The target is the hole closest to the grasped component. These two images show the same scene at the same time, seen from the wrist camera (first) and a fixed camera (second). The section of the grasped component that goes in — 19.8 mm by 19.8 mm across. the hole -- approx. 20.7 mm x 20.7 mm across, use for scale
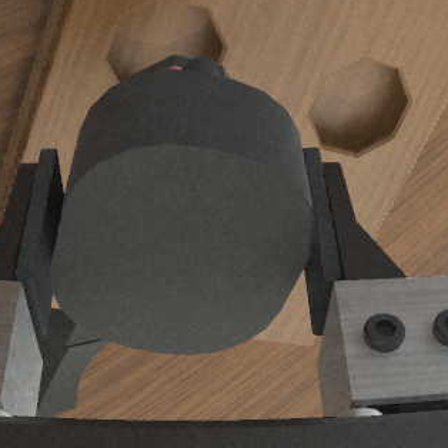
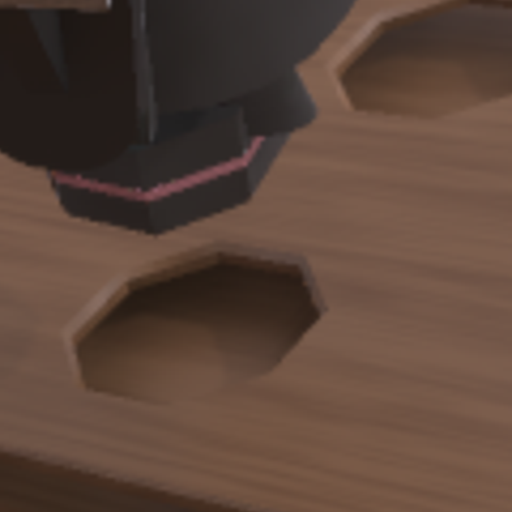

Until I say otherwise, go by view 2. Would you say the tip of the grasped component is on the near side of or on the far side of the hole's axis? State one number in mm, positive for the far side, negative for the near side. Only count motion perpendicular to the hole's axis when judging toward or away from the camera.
-1
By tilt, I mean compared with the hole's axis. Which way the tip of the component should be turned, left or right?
It should be turned to the right.
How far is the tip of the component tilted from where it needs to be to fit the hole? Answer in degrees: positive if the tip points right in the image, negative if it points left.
-2°
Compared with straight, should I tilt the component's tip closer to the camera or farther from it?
Closer to the camera.
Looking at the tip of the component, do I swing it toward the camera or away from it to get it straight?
Toward
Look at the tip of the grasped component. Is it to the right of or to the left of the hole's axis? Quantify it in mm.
right, 2 mm
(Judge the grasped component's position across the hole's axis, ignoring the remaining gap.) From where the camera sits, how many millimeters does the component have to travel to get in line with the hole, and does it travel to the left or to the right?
2 mm, to the left
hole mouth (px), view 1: (166, 54)
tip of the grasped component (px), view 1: (182, 106)
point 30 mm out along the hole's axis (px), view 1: (197, 131)
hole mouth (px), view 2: (191, 320)
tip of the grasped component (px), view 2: (165, 146)
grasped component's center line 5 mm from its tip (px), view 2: (155, 101)
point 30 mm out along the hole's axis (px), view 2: (106, 18)
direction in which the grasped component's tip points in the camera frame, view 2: [0.25, 0.61, 0.75]
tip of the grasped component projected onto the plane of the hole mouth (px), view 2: (213, 320)
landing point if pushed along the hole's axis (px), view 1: (165, 63)
